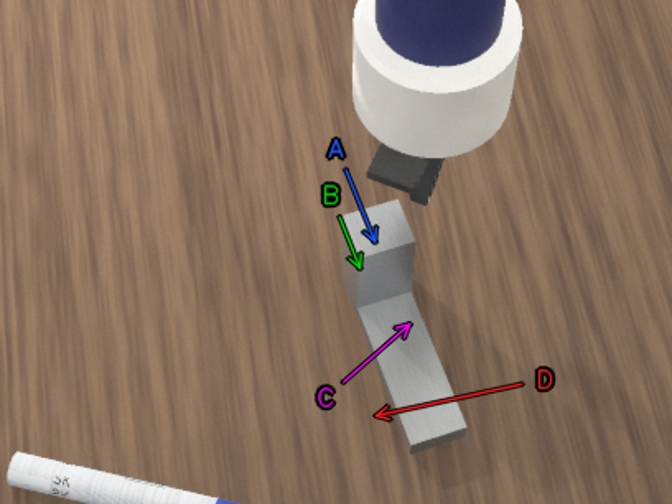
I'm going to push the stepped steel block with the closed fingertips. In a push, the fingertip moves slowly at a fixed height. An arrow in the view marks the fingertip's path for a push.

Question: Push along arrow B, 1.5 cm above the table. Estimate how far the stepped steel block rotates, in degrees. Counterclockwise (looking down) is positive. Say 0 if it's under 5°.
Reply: 0
